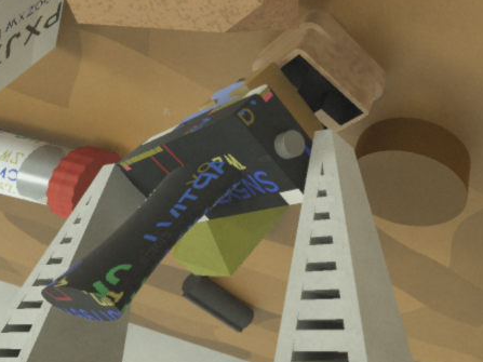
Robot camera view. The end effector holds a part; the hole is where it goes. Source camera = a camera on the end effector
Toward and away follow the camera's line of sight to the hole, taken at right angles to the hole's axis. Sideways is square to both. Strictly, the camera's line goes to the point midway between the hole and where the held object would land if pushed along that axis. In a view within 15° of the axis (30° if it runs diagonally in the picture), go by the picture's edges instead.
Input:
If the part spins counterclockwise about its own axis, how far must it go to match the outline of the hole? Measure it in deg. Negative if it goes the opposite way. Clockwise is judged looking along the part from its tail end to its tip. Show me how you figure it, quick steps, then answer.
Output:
Across its tip, its midline runs from (251, 74) to (298, 133)
Matched to the hole, that would run from (248, 75) to (301, 132)
So it's rolled about 7° clockwise
Answer: 7

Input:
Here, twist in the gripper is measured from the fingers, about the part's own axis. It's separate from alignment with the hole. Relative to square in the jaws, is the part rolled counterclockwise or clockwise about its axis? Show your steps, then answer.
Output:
Across its tip, its midline runs from (251, 74) to (298, 133)
Square in the fingers, that would run from (258, 72) to (291, 134)
So it's rolled about 15° counterclockwise
Answer: counterclockwise

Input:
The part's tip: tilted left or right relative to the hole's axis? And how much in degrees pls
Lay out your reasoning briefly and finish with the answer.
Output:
Tip at (275, 105)
50 mm back along its center line: (141, 239)
If it were straight, that would be at (187, 261)
The difference has a component of 51.1 px left
At about 5.01 px/mm, that's 51.1 / 5.01 = 10.2 mm
Its tail end leans asin(10.2 / 50) = 12° that way, so its tip points right
Answer: 12° right
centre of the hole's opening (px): (305, 102)
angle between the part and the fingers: 31°
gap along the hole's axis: 4.0 mm
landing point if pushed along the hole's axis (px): (280, 96)
